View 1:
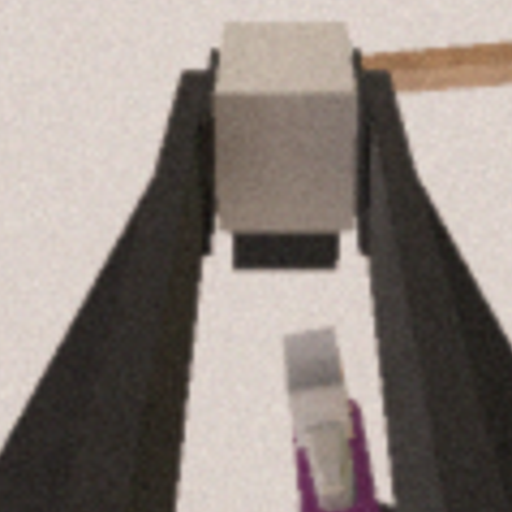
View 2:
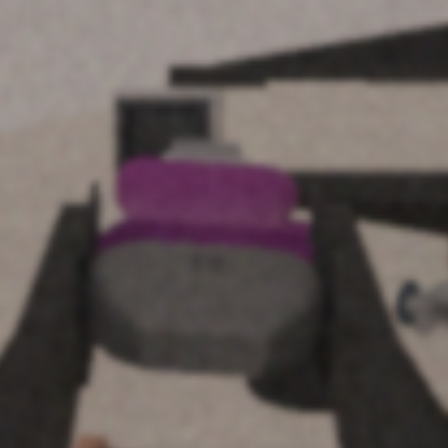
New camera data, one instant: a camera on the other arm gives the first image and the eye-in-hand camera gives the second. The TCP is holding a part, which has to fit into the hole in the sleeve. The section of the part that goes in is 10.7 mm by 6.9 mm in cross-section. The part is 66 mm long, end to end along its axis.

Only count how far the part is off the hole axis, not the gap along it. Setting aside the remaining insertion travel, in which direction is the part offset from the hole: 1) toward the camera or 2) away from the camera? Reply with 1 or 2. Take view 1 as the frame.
1
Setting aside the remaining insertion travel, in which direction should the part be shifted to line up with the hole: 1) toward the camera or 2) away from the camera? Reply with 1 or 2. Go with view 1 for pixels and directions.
2
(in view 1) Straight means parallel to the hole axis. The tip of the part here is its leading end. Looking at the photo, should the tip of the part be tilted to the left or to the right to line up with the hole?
To the right.
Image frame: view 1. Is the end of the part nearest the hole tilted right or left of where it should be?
left
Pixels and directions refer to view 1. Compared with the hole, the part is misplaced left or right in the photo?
Right
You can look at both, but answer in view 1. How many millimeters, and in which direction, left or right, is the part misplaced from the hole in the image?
3.3 mm, right
